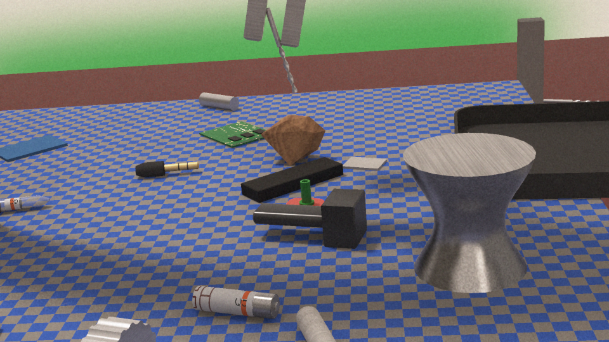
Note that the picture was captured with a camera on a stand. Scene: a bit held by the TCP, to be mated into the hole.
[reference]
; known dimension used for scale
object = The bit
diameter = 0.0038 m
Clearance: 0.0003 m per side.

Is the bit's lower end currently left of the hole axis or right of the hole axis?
left
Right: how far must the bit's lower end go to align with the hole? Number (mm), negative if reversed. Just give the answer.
1.8
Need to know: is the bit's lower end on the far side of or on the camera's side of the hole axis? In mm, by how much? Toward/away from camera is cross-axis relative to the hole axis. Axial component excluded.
9.5 mm to the camera's side
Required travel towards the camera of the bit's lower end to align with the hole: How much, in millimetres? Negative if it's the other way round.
-9.5
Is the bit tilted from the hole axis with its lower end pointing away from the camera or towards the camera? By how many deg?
2 deg towards
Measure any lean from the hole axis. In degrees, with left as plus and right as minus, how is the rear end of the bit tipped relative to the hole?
+13°
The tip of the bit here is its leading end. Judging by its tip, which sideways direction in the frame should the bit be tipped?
Left
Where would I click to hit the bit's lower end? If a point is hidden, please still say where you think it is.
(295, 92)
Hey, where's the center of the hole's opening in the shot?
(305, 181)
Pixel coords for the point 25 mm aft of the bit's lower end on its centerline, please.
(284, 58)
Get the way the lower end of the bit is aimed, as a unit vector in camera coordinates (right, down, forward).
[0.31, 0.90, 0.30]
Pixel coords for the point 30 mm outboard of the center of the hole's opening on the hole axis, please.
(301, 143)
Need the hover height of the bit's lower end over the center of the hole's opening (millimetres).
71.0
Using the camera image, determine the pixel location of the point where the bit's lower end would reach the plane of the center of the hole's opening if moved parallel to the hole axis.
(302, 185)
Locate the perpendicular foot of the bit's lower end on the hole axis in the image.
(297, 88)
